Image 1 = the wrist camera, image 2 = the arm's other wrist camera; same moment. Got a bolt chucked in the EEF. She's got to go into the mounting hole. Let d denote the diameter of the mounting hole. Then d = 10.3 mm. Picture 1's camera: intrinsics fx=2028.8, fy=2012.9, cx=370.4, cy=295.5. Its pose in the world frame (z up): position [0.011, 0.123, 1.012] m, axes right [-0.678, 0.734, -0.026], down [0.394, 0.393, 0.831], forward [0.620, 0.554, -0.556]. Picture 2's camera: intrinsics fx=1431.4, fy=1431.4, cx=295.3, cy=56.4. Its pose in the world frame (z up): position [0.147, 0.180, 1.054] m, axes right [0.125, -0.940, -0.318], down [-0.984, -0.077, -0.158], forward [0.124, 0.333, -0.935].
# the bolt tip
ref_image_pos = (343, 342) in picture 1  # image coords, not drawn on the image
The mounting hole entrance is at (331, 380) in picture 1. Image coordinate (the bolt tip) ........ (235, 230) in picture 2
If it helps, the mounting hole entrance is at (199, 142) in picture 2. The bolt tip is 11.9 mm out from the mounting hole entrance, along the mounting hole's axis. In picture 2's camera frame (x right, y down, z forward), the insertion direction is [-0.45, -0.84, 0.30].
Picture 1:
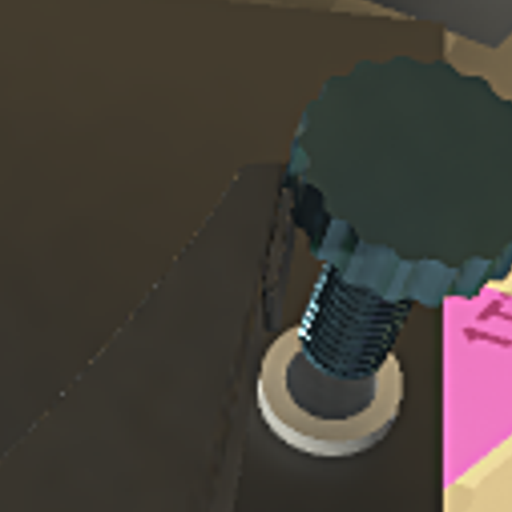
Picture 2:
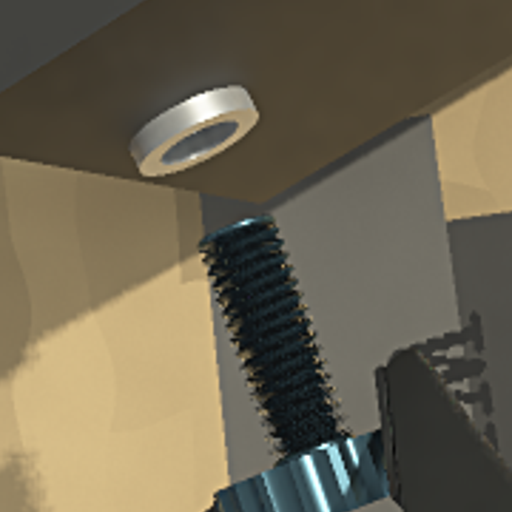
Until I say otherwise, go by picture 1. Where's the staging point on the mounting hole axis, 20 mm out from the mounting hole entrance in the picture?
(351, 280)
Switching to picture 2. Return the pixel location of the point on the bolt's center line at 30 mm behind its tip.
(326, 485)
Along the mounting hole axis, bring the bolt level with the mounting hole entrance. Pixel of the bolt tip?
(191, 141)
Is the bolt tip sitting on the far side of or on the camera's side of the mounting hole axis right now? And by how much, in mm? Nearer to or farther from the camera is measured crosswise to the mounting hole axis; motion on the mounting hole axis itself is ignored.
Camera's side, 2.3 mm
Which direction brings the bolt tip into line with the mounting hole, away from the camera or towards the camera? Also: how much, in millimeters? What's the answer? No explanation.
Away, 2.3 mm
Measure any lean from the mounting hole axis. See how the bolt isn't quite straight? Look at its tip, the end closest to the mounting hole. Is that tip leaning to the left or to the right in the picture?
Right
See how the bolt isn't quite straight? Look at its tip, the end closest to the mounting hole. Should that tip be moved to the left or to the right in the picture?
Left
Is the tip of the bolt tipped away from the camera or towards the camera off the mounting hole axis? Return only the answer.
Towards
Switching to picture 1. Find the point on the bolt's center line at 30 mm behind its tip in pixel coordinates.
(417, 177)
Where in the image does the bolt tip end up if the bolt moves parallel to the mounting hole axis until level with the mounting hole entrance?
(331, 399)
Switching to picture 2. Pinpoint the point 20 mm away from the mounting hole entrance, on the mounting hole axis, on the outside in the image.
(274, 292)
